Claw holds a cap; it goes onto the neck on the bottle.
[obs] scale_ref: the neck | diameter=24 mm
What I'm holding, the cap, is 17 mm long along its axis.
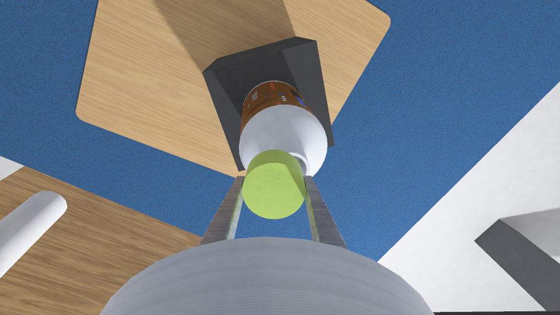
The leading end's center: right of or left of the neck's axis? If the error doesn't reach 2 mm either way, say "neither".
left

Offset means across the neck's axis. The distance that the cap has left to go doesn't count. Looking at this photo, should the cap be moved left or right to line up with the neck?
It should be moved right.

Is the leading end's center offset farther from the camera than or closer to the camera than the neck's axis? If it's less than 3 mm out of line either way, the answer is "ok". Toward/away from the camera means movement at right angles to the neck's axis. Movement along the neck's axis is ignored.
closer

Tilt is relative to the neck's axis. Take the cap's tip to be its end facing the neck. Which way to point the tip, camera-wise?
Toward the camera.

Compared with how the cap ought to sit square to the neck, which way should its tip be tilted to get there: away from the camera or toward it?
Toward it
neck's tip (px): [289, 171]
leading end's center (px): [274, 175]
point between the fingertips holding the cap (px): [274, 181]
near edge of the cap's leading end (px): [268, 149]
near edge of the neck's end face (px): [286, 153]
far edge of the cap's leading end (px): [279, 199]
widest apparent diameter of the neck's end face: 41 px
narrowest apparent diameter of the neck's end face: 35 px
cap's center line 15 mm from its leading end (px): [274, 189]
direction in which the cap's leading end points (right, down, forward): [-0.01, -0.36, 0.93]
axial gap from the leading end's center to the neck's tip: 1.59 cm
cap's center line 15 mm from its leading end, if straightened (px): [276, 192]
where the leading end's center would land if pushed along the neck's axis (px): [272, 161]
